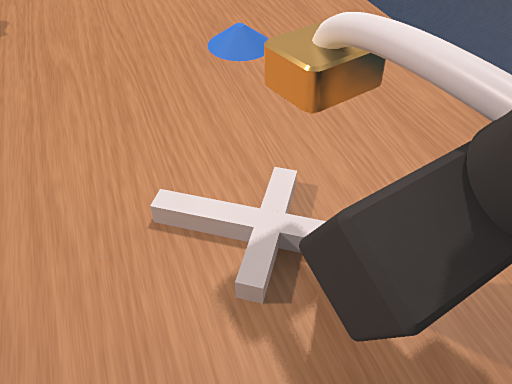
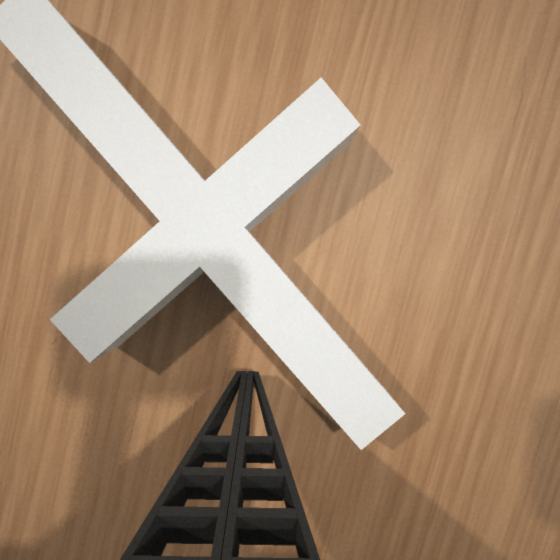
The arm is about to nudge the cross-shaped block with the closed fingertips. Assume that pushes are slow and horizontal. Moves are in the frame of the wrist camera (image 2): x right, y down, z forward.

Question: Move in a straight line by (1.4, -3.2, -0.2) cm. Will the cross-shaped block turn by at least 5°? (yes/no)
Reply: yes

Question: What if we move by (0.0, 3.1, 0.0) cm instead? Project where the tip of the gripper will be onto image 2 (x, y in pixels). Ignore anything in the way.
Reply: (247, 472)
